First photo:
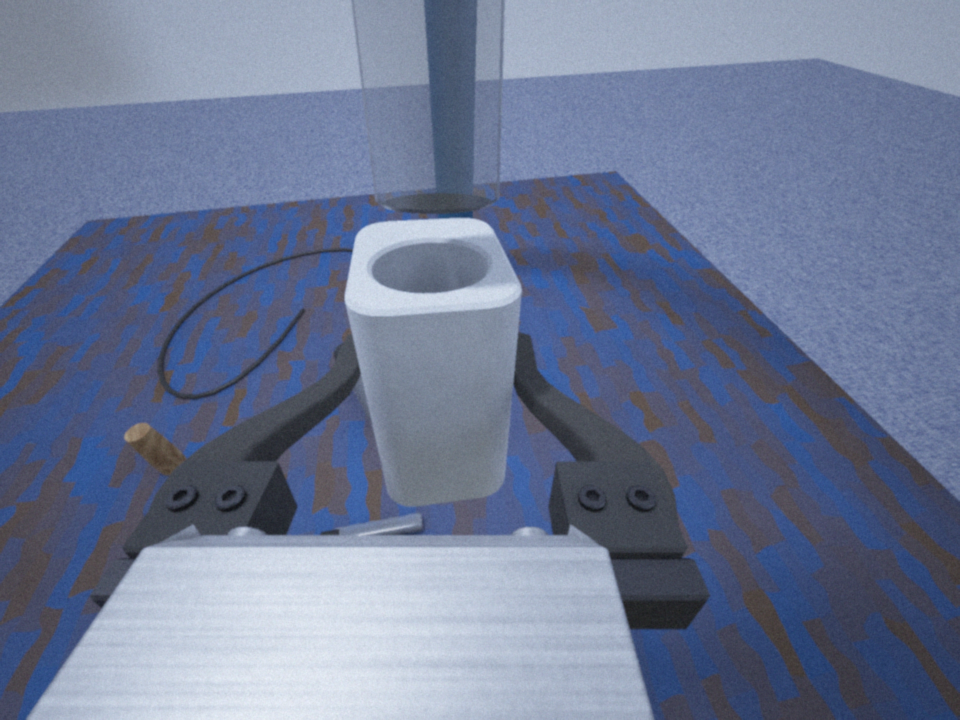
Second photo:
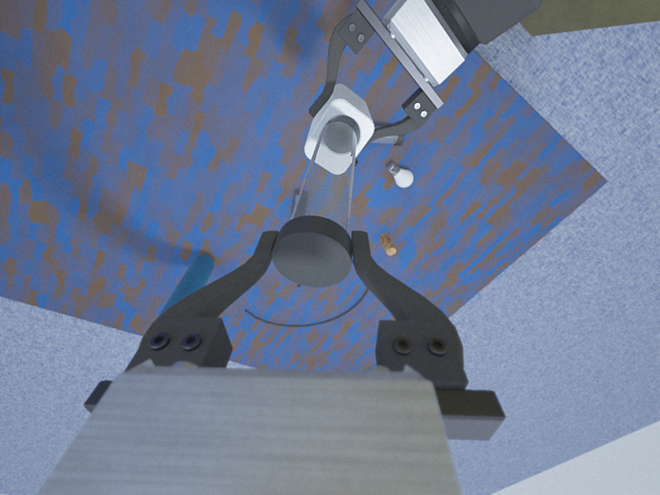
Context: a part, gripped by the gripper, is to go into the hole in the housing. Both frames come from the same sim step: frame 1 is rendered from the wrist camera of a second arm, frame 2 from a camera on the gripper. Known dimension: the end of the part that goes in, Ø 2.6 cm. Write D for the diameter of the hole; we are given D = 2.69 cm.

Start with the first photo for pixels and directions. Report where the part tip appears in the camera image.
(438,202)
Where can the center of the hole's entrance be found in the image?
(430,262)
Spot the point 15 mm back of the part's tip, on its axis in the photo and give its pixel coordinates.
(434,120)
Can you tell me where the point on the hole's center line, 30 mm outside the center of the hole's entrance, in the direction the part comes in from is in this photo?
(420,110)
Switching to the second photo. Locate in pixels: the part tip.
(337,140)
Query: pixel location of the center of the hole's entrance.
(341,135)
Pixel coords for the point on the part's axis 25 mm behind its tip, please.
(334,157)
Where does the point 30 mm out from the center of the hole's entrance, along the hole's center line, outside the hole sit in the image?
(342,149)
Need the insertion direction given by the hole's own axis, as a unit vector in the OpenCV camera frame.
[0.04, -0.61, 0.79]
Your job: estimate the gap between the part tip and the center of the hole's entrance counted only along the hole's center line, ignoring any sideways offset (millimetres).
13.0
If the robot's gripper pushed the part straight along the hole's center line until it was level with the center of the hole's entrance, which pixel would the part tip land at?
(337,134)
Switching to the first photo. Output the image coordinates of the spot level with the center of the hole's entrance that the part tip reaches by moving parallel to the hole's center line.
(440,259)
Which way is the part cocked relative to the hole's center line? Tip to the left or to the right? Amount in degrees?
0°
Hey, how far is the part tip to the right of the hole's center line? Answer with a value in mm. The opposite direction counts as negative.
2.4
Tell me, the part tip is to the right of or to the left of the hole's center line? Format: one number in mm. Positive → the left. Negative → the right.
-2.4
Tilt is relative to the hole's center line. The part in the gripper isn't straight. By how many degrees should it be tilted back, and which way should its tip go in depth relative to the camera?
8°, tip away from the camera
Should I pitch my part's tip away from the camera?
Yes.
